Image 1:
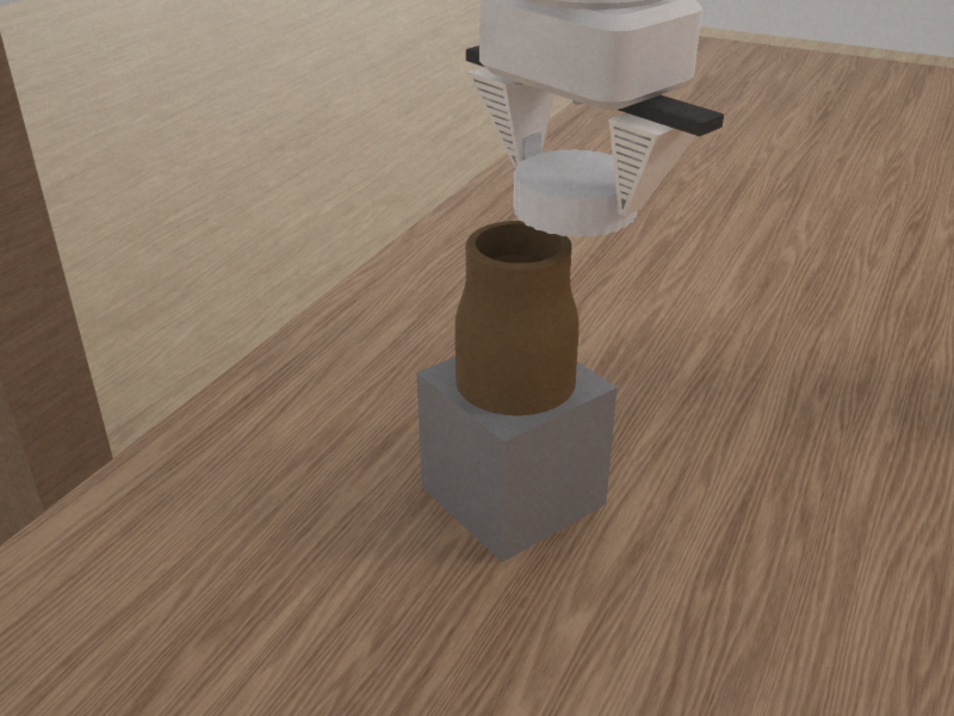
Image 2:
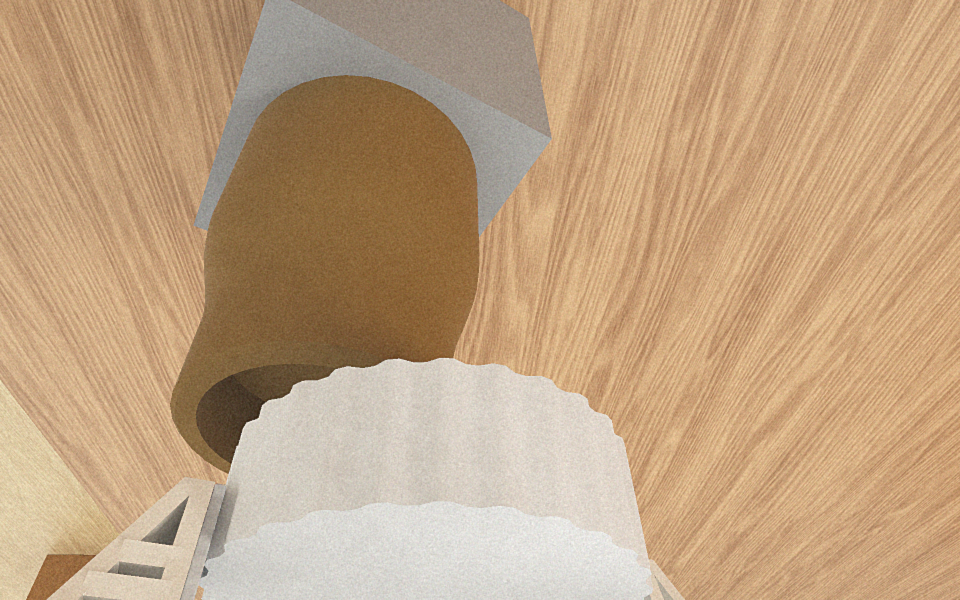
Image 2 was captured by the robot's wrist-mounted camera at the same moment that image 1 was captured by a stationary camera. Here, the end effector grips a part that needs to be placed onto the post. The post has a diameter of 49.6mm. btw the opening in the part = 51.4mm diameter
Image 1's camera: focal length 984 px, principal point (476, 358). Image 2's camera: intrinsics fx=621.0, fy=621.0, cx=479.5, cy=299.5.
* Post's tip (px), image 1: (518, 242)
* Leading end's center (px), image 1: (575, 209)
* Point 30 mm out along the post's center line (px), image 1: (520, 182)
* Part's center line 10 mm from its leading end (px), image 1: (576, 189)
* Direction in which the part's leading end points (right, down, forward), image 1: [0.00, 0.84, 0.55]
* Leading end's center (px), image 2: (434, 478)
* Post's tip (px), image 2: (314, 434)
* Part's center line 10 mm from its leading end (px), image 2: (432, 544)
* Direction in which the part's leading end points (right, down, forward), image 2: [-0.02, -0.71, 0.70]
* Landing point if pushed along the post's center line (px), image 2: (437, 392)
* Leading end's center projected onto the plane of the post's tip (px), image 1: (573, 240)
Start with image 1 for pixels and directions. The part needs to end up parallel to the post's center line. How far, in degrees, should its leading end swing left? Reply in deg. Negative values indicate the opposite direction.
0
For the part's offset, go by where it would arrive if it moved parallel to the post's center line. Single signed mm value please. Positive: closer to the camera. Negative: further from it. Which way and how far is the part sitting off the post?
-4.5
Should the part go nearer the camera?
Yes
